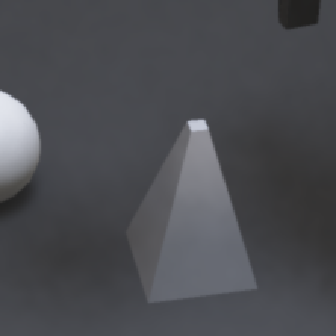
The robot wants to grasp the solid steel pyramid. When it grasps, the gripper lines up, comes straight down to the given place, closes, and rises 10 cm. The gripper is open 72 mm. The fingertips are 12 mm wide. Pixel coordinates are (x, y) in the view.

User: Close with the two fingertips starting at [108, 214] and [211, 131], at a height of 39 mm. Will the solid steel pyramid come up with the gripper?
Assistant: No.
